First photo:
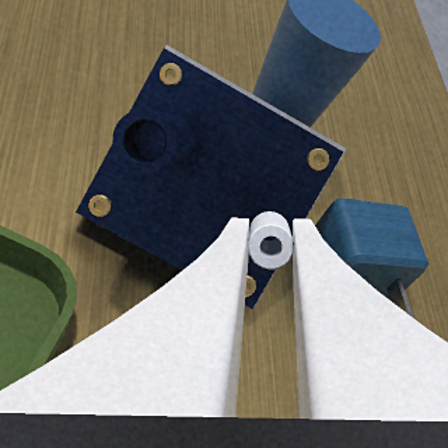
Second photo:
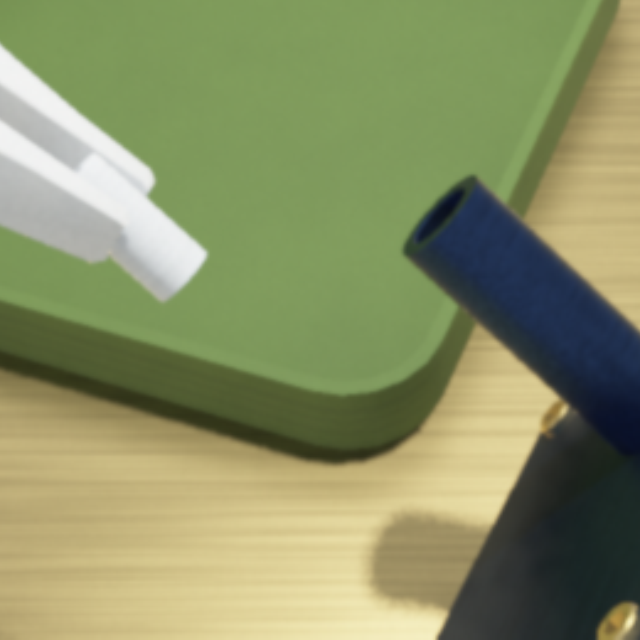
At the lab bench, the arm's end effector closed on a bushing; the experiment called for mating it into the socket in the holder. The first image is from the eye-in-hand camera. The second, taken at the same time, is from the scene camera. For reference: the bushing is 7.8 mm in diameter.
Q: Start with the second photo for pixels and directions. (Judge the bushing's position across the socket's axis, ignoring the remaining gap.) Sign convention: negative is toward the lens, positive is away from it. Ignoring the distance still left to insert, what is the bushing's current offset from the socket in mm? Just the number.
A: -18.1

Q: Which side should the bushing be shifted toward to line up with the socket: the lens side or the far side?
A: the far side

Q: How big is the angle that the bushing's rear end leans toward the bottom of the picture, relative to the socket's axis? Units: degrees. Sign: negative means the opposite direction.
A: 0
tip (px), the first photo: (269, 231)
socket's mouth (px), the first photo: (144, 141)
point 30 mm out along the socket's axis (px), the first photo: (116, 143)
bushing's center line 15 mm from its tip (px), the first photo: (270, 244)
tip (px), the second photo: (183, 277)
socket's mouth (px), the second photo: (439, 215)
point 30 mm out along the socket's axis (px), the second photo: (276, 64)
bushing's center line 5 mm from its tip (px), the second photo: (153, 249)
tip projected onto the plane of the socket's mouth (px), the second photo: (321, 399)
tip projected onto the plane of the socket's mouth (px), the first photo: (268, 216)
